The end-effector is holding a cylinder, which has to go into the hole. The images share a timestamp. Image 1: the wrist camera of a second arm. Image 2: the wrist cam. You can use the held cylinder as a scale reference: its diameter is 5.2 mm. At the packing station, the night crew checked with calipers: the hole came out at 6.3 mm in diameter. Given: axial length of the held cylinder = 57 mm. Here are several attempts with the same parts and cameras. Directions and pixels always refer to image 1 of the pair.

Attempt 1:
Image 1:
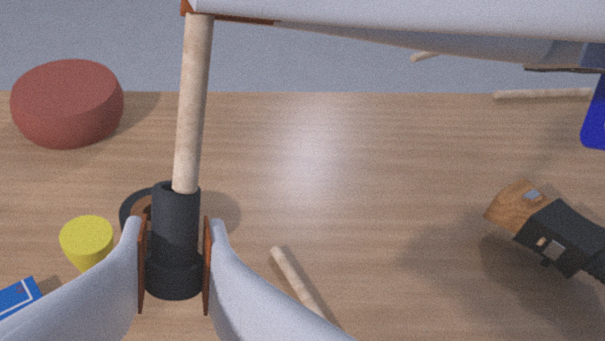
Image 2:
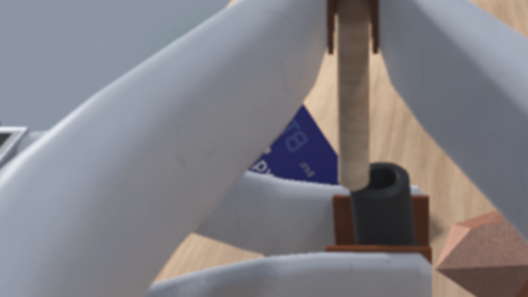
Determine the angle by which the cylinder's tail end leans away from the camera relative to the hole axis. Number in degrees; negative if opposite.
6

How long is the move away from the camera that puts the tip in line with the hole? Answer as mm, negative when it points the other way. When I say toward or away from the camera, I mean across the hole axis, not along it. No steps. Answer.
4.1

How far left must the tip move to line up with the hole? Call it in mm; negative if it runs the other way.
1.7

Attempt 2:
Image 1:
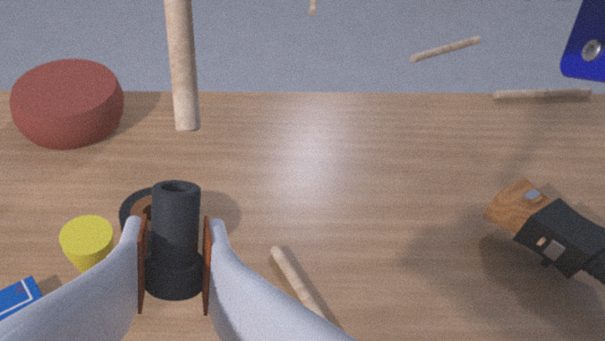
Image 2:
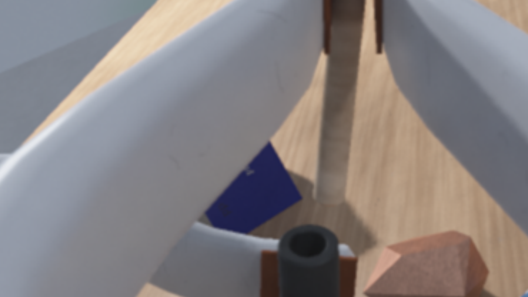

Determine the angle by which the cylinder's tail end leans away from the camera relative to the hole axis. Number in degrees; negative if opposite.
5

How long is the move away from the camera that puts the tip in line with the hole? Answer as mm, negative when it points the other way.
-3.8

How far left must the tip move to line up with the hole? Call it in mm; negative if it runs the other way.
2.1

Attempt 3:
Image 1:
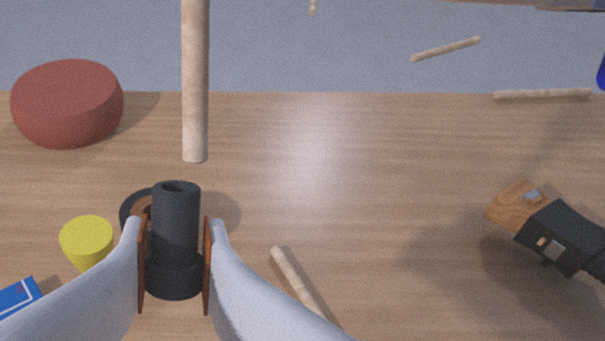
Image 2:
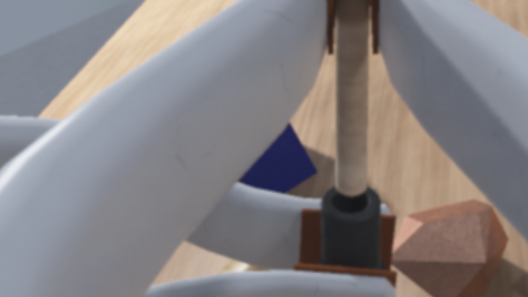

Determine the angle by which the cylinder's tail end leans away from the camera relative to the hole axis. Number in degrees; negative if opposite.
0

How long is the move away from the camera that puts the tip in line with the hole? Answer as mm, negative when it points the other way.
-0.3

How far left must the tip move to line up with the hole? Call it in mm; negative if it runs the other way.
3.7

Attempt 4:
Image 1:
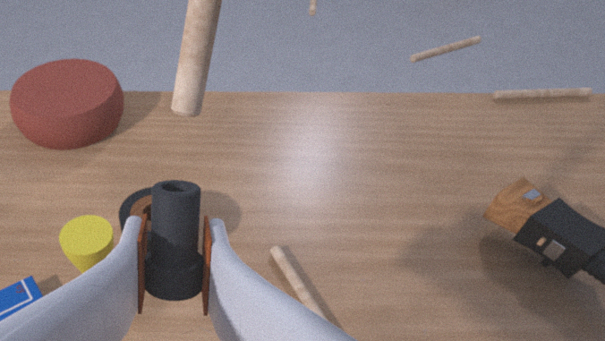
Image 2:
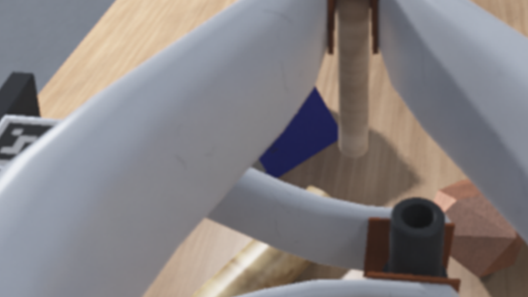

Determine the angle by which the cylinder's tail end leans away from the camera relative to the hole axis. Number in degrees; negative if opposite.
0

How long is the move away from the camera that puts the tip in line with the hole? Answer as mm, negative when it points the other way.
12.0

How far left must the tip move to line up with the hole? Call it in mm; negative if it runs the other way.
1.2
